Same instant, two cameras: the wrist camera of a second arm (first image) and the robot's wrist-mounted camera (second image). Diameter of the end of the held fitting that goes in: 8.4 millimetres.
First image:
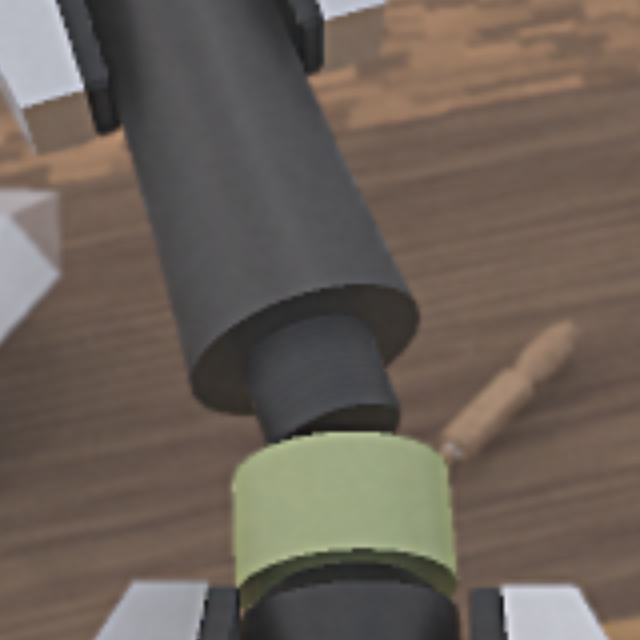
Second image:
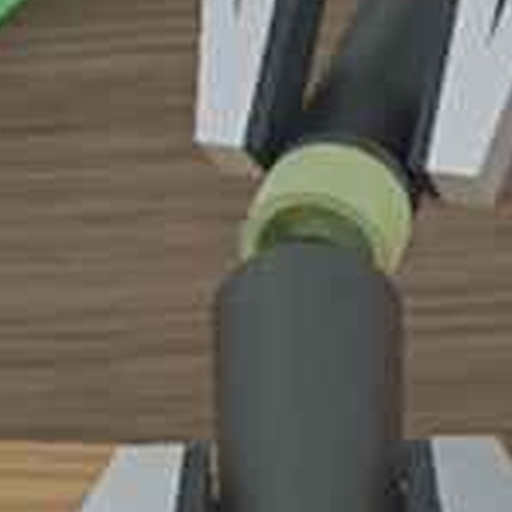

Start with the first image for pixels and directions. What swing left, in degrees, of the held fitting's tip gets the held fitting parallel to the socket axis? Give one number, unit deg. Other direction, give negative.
15
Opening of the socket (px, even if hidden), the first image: (340, 479)
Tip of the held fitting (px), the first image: (338, 438)
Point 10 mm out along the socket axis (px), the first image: (331, 331)
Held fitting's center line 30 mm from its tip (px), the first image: (195, 51)
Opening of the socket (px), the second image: (315, 258)
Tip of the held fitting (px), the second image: (306, 277)
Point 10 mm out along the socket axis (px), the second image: (281, 332)
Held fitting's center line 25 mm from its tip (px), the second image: (309, 491)
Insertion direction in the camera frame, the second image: [0.26, -0.59, 0.77]
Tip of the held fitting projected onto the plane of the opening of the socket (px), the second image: (315, 258)
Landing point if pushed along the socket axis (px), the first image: (340, 479)
